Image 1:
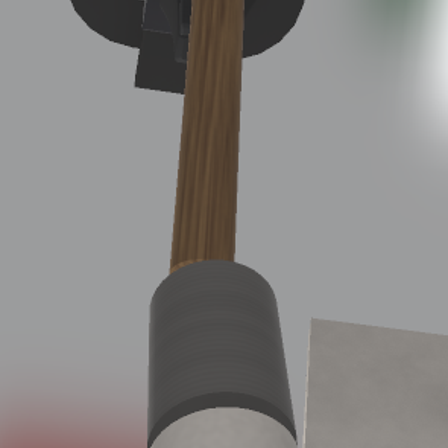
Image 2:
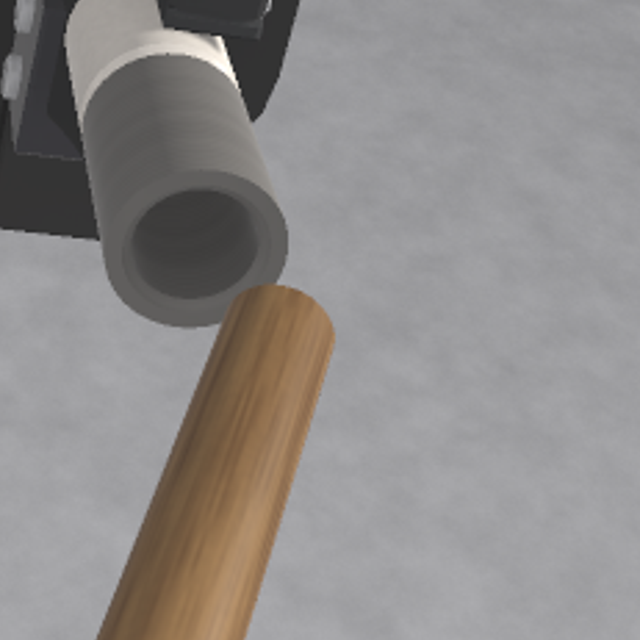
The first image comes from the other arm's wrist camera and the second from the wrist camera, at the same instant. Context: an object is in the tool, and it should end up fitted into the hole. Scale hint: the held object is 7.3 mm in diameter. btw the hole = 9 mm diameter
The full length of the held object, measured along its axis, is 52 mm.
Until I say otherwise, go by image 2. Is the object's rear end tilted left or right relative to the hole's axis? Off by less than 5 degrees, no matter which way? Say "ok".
left
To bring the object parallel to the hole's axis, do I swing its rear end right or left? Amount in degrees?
right, 21 degrees
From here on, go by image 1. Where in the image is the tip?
(201, 276)
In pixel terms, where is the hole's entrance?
(213, 311)
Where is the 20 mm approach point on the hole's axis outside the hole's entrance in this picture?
(206, 200)
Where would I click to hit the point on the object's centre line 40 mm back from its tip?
(217, 21)
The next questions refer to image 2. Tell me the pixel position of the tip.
(279, 331)
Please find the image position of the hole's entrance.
(196, 250)
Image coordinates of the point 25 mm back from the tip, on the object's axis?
(186, 596)
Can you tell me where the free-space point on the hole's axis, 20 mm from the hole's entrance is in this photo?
(243, 427)
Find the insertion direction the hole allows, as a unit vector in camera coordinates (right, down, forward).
[-0.07, -0.45, 0.89]
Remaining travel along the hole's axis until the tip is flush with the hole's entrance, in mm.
10.5 mm
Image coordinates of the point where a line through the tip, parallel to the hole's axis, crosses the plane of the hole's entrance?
(251, 245)
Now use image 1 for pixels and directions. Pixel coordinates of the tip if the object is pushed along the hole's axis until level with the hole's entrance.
(204, 340)
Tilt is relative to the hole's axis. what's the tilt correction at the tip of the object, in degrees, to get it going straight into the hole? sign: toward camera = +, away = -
+21°
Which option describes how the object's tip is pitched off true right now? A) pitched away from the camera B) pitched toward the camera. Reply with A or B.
A
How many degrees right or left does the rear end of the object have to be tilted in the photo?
6° left.
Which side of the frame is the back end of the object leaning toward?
Right
